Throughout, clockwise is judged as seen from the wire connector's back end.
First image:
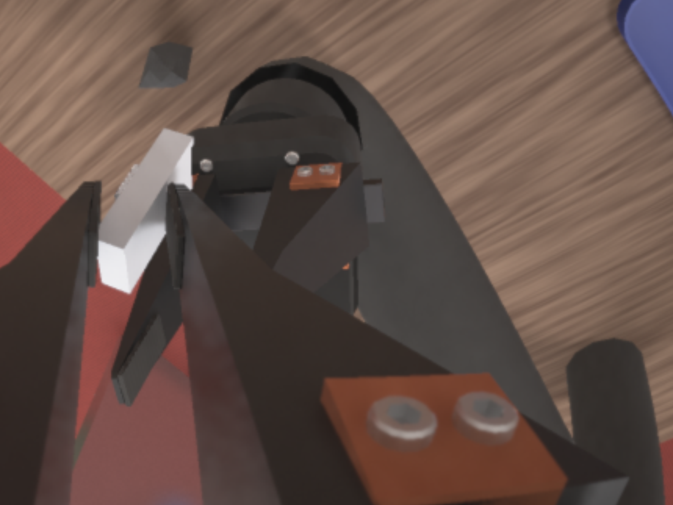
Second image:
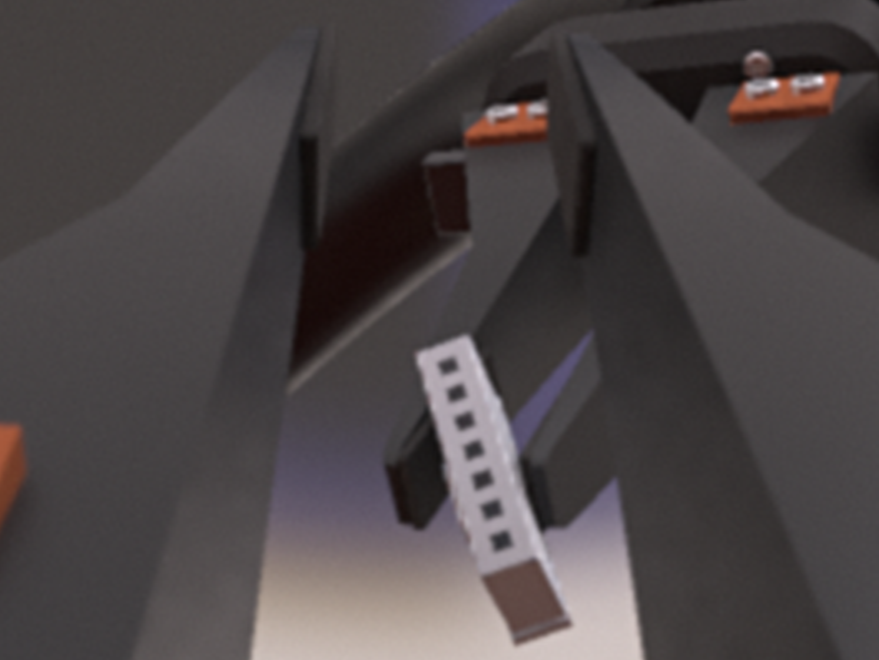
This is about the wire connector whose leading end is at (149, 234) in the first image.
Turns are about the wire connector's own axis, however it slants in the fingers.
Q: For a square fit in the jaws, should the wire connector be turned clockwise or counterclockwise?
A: Counterclockwise

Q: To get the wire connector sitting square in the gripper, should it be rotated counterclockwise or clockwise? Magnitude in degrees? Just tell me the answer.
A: 26.4° counterclockwise
